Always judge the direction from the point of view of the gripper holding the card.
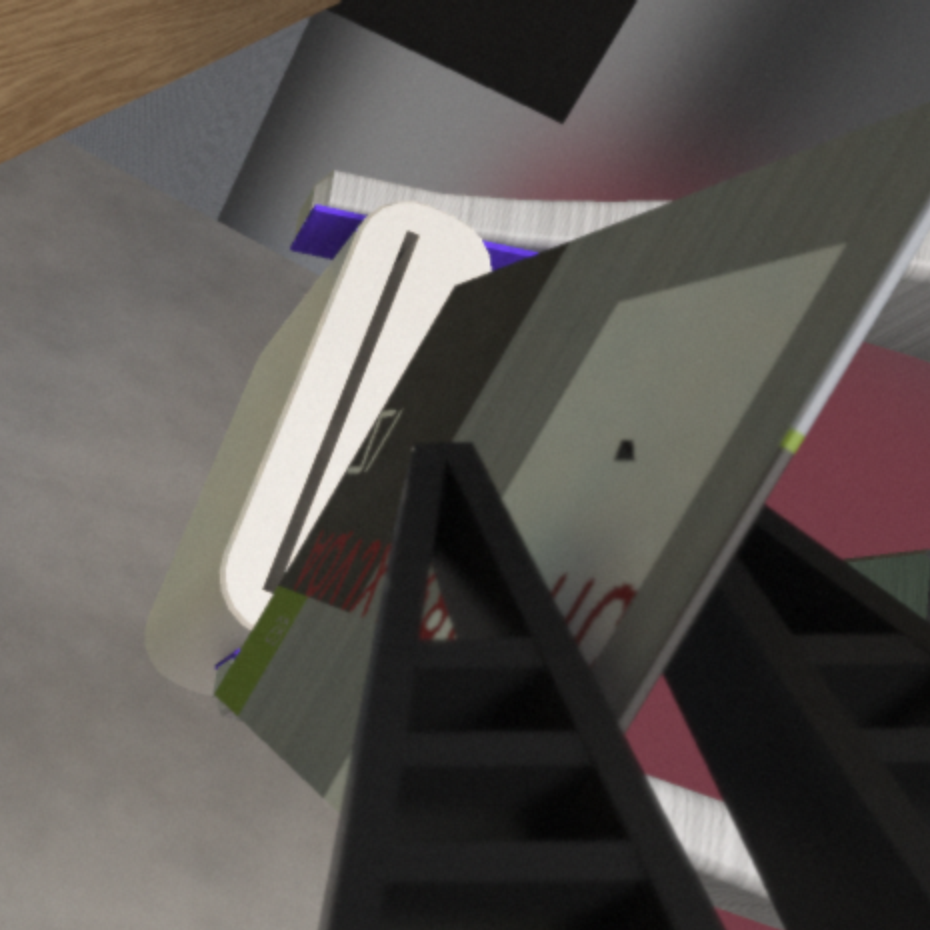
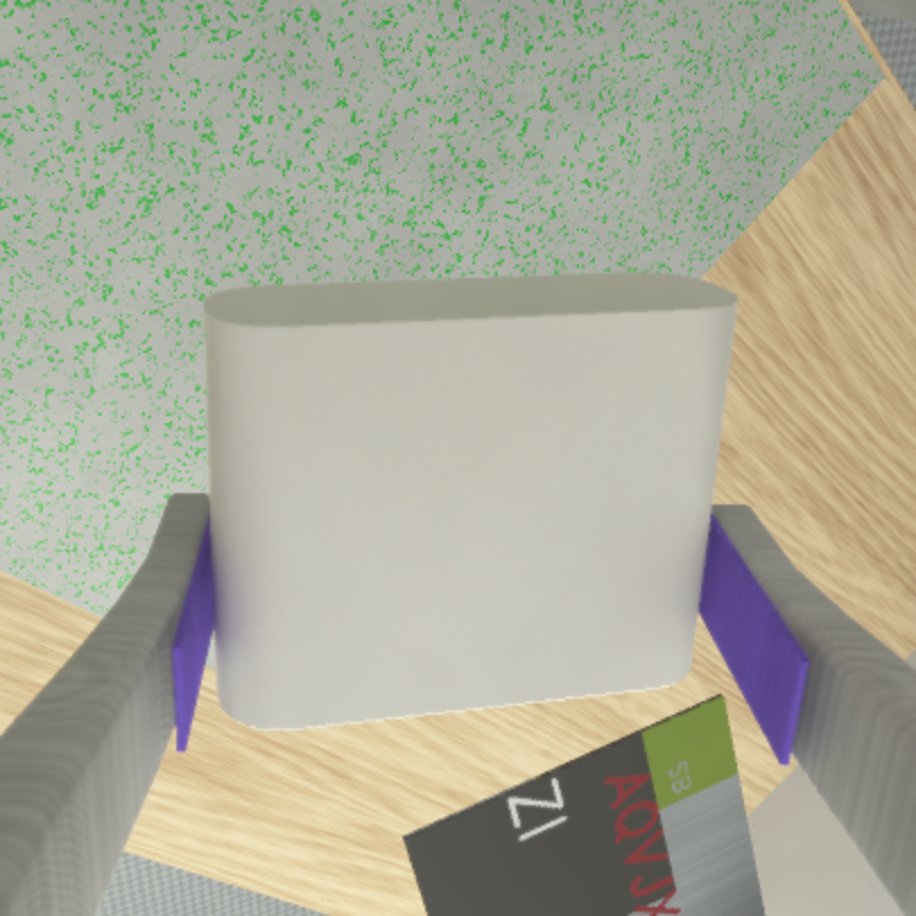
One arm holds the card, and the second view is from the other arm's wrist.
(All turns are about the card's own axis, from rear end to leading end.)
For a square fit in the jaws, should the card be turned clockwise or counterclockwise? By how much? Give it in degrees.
Counterclockwise, 30 degrees
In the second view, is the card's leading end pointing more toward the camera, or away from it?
Toward
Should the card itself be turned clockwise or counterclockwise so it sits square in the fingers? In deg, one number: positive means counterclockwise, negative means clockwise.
30
